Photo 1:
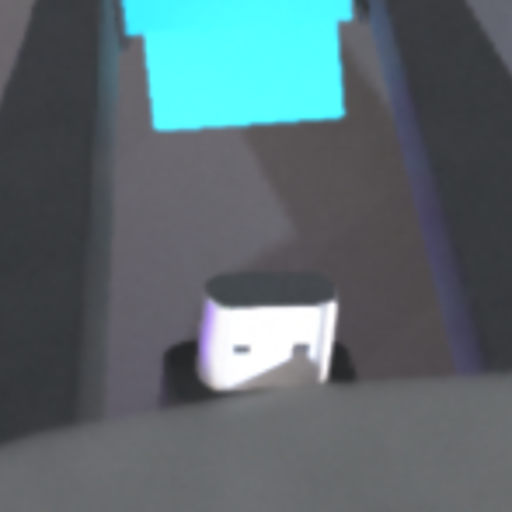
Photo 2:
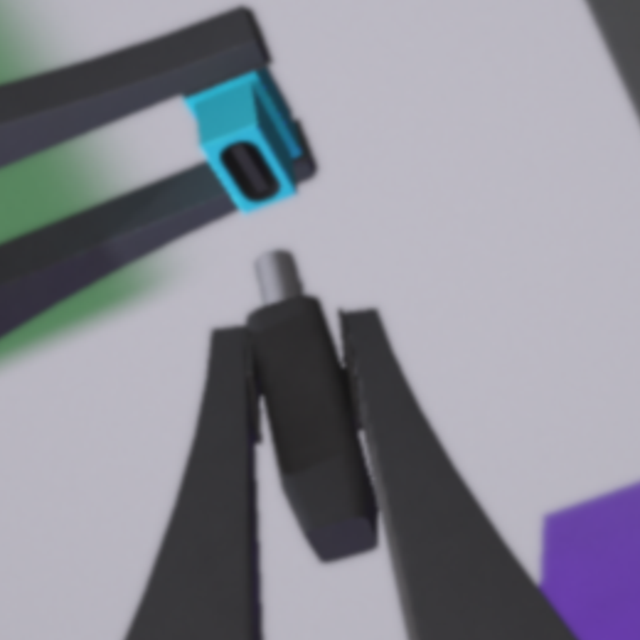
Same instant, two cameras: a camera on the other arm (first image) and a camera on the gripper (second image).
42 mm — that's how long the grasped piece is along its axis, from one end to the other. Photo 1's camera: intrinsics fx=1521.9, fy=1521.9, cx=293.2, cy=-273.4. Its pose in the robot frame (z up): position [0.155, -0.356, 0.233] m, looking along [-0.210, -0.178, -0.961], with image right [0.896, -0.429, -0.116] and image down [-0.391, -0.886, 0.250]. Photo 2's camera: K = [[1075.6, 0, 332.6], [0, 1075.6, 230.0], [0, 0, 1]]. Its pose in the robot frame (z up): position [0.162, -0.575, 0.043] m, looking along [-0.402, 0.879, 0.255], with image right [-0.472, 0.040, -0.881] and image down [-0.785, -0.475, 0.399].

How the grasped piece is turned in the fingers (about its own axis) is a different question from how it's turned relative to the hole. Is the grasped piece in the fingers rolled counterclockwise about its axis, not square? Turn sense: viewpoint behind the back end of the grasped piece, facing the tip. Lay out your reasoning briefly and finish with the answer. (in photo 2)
Across its tip, its midline runs from (259, 279) to (299, 267)
Square in the fingers, that would run from (258, 277) to (299, 269)
So it's rolled about 7° counterclockwise
So: Yes
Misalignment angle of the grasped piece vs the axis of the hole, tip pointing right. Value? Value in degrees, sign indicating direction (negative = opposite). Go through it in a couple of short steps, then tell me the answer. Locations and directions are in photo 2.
Tip at (279, 273)
30 mm back along its center line: (322, 457)
If it were straight, that would be at (306, 443)
The difference has a component of 14.0 px right
At about 7.5 px/mm, that's 14.0 / 7.5 = 1.9 mm
Its back end leans asin(1.9 / 30) = 4° that way, so its tip points left
So: -4
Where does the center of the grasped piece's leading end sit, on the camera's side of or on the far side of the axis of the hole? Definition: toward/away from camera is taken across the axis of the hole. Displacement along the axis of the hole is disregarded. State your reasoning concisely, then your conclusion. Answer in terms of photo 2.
Photo 2: tip at (279, 273), hole at (250, 172)
Photo 1: tip at (271, 289), hole at (250, 98)
Let g be the gap along the axis, d the offset away from photo 2's camera, and s the offset to the right in photo 2
s ≈ 2.0 mm
In photo 2 it looks 15.6 mm out along the axis: 0.69 g + 0.73 d - 0.01 s = 15.6
In photo 1 it looks 0.3 mm across the axis (right is positive): -0.97 d - 0.22 s = 0.3
Solving: g = 23.4 mm, d = -0.8 mm
So: Camera's side
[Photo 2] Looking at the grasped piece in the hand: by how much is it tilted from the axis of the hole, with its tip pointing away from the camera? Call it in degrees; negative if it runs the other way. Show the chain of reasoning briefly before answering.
Tip at (279, 273)
30 mm back along its center line: (322, 457)
If it were straight, that would be at (306, 443)
The difference has a component of 20.3 px away from the camera
At about 4.01 px/mm, that's 20.3 / 4.01 = 5.1 mm
Its back end leans asin(5.1 / 30) = 10° that way, so its tip points towards the camera
So: -10
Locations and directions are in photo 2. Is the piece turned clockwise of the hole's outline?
Yes.
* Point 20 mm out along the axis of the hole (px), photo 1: (267, 271)
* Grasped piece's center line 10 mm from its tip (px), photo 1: (262, 369)
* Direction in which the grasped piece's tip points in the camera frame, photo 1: [0.10, -0.96, -0.27]
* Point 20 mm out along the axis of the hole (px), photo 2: (264, 261)
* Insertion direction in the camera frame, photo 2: [-0.16, -0.72, 0.68]
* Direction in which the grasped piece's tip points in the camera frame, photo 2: [-0.22, -0.81, 0.54]
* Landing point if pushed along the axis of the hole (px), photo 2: (261, 167)
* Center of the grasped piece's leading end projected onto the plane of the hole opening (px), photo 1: (252, 87)
